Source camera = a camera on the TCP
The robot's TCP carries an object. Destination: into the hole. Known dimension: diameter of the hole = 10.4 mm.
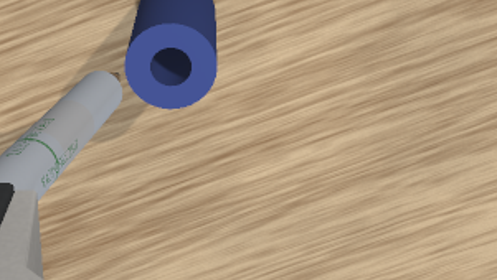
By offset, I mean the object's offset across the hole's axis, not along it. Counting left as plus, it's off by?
12.5 mm
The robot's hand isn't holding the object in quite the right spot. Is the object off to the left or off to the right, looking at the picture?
It's off to the left.
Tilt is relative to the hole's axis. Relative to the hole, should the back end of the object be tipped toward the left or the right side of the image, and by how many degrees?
Toward the right side, 11 degrees
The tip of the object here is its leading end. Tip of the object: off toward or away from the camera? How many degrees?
Away, 3°
